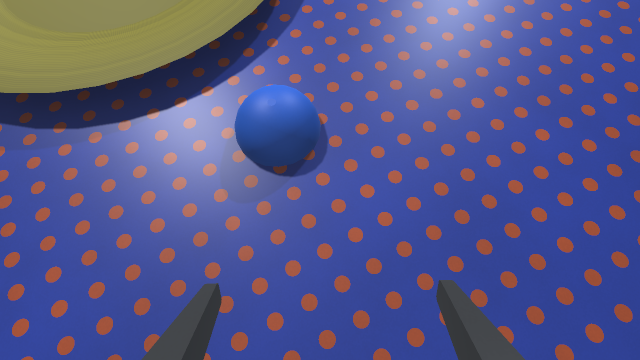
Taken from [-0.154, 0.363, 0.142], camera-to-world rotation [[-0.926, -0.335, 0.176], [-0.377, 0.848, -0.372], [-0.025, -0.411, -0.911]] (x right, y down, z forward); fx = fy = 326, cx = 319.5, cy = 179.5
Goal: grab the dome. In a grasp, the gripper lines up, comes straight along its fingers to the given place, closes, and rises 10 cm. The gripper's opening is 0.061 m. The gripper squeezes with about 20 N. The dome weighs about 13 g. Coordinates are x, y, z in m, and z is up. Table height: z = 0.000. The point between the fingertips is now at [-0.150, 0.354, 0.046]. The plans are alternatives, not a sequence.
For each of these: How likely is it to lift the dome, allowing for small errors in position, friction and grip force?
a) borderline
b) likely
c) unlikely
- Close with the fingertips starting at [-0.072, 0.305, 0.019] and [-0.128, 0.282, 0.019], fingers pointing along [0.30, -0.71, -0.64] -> c
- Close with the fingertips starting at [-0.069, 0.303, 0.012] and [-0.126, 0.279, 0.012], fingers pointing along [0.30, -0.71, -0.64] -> c
